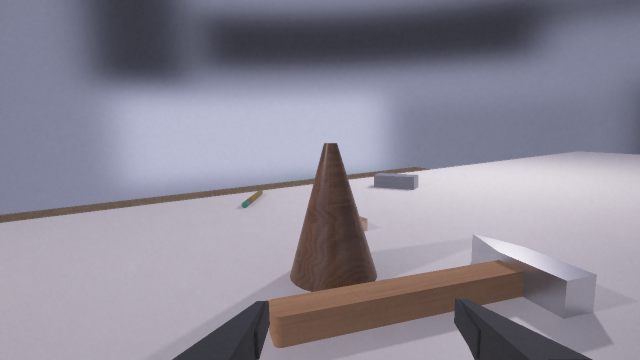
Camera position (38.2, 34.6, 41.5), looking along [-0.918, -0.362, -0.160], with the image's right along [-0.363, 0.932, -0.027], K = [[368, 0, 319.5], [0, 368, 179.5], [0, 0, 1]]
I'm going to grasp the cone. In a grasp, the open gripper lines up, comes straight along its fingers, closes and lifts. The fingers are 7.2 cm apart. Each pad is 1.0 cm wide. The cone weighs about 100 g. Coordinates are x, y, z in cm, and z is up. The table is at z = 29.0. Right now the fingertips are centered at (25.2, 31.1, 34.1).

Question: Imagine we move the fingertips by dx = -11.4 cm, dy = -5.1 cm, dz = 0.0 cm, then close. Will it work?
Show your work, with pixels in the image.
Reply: Open fingertips: (283, 224) and (383, 223)
Their height above the table: 5.1 cm
Way in: clear.
Between the pads: nothing. They close 0.6 cm short of it.
Answer: No.
